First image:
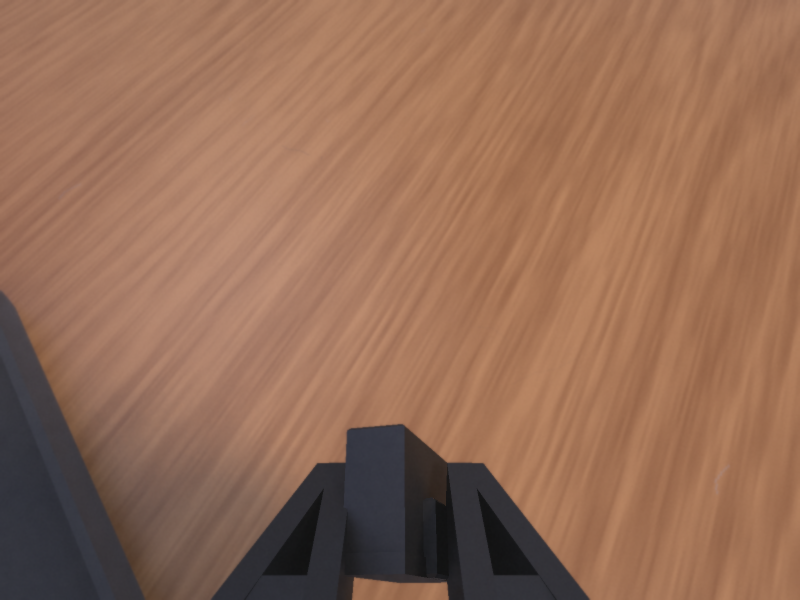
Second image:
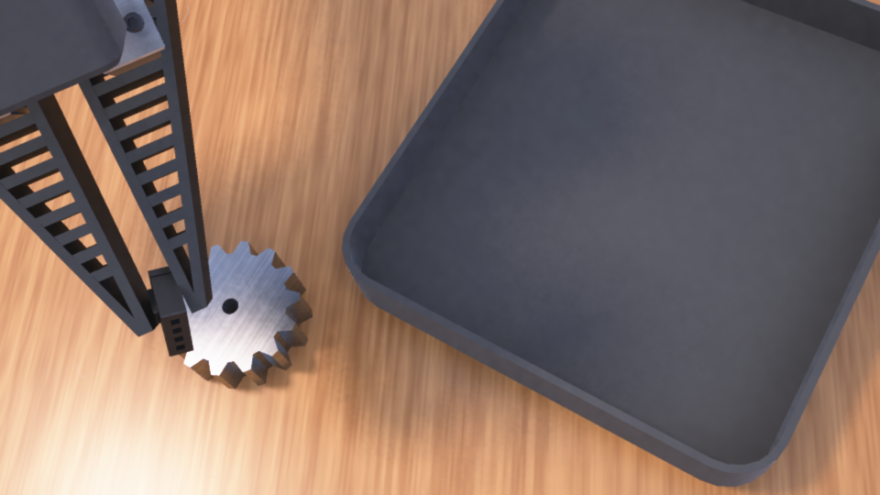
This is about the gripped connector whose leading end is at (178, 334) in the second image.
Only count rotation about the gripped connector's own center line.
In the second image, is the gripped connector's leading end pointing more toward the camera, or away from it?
toward
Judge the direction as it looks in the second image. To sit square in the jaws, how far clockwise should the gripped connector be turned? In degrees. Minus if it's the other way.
-18
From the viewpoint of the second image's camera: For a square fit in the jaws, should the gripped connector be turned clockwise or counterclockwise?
counterclockwise
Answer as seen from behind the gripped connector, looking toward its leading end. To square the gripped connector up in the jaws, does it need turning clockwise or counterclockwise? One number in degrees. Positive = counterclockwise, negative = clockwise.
-18
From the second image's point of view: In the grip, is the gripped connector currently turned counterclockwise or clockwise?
clockwise
